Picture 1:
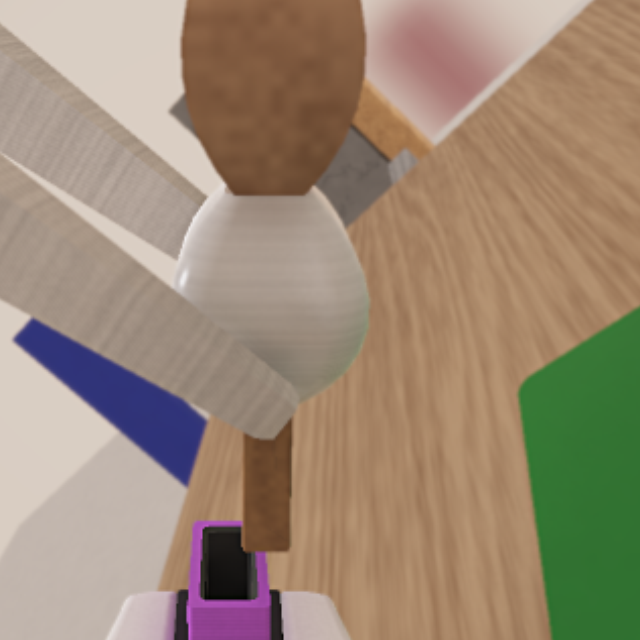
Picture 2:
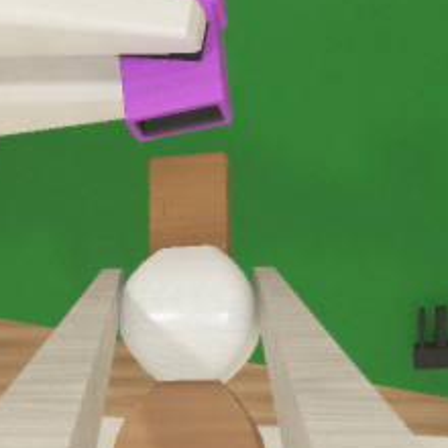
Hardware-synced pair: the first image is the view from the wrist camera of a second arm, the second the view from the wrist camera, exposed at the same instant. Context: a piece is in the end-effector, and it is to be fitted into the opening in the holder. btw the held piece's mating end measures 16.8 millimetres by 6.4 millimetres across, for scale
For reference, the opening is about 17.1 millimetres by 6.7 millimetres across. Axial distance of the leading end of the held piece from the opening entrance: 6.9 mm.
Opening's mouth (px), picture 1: (228, 560)
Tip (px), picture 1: (265, 515)
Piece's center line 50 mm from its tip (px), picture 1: (268, 177)
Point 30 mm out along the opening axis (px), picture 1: (228, 364)
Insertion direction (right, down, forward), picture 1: [0.00, 0.98, 0.18]
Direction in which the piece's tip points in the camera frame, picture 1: [0.00, 0.96, 0.27]
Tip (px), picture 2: (189, 160)
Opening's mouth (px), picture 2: (179, 121)
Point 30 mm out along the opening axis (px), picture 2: (194, 255)
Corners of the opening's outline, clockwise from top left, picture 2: (137, 122), (215, 106), (221, 120), (145, 135)
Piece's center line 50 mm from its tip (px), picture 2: (191, 387)
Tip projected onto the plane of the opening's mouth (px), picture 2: (186, 131)
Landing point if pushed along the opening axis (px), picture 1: (264, 558)

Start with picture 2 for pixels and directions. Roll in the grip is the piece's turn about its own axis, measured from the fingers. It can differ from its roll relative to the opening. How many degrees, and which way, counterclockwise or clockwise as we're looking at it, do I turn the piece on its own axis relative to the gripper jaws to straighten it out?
10 degrees clockwise

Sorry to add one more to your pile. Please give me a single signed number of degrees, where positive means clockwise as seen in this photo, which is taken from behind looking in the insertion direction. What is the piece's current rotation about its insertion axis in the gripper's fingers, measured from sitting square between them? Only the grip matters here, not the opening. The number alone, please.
-10

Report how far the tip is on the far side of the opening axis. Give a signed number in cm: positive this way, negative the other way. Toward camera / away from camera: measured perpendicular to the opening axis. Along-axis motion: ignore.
0.52

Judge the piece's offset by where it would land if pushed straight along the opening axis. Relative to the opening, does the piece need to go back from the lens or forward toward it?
Forward toward the lens, 5.2 mm.

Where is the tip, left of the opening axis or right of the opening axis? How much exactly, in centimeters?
Right, 0.12 cm

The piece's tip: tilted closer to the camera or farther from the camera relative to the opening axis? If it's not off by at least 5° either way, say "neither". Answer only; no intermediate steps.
neither

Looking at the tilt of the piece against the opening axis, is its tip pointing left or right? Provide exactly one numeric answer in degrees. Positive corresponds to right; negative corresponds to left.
6

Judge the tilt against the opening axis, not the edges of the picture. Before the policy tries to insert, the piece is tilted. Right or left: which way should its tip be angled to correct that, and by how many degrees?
Left, 6 degrees

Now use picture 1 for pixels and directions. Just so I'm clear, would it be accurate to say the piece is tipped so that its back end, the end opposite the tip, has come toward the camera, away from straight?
Yes

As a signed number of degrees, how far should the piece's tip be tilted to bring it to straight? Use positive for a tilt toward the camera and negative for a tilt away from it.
+6°

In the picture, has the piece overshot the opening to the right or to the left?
It has overshot to the right.

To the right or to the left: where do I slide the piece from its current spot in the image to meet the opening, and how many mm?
To the left, 5.3 mm
